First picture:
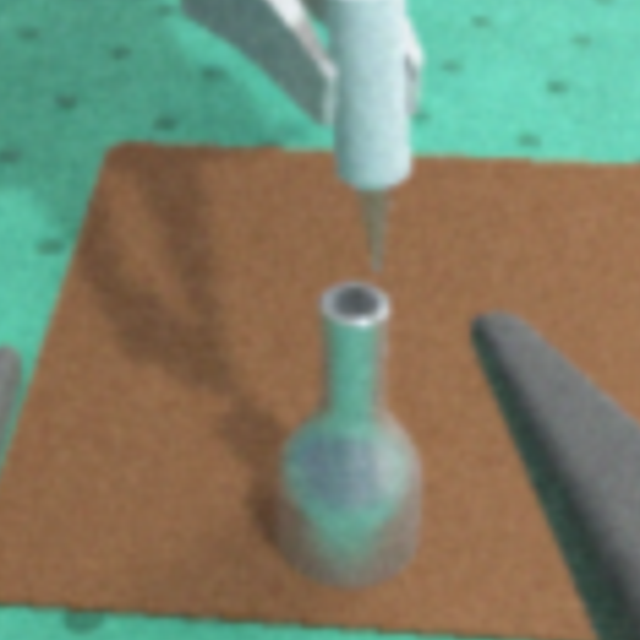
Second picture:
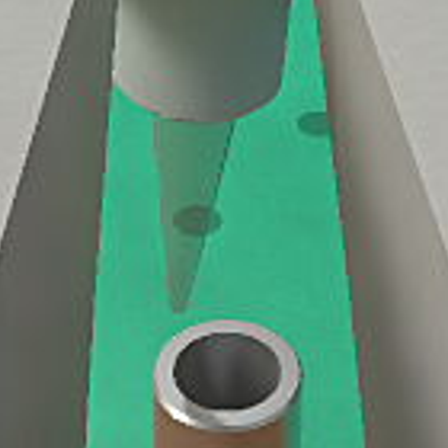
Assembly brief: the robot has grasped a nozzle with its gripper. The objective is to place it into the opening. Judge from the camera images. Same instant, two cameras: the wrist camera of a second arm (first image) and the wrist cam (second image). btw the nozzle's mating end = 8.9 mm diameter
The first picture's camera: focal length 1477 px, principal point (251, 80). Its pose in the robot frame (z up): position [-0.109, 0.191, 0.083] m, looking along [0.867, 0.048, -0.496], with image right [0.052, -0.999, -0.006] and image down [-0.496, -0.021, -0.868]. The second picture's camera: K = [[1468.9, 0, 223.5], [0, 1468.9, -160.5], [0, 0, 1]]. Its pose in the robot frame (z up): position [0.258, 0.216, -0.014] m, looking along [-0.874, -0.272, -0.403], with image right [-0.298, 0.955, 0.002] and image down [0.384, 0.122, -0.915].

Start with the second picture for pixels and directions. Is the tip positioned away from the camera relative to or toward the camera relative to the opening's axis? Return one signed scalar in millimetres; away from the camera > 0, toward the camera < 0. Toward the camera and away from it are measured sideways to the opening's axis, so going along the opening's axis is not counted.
0.5
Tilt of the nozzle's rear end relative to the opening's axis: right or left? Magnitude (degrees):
right, 4°
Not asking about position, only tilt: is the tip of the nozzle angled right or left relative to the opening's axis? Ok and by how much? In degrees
left, 4°
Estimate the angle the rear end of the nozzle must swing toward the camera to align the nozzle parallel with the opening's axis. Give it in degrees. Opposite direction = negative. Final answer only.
-1
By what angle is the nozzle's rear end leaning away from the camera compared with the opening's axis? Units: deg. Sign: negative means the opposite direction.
-1
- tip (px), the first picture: (377, 272)
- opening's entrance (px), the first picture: (355, 302)
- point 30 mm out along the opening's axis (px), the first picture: (359, 190)
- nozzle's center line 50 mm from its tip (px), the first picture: (368, 75)
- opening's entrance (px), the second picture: (227, 370)
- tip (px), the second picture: (177, 307)
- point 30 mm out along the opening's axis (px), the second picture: (228, 118)
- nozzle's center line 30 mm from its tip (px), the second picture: (199, 48)
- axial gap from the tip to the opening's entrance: 7.7 mm
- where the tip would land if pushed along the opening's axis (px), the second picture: (178, 367)
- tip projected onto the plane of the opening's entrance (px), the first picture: (376, 300)
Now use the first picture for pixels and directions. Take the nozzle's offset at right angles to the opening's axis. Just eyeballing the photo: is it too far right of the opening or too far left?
It's too far right.
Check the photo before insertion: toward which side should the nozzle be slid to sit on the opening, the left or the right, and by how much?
The left, 4.7 mm
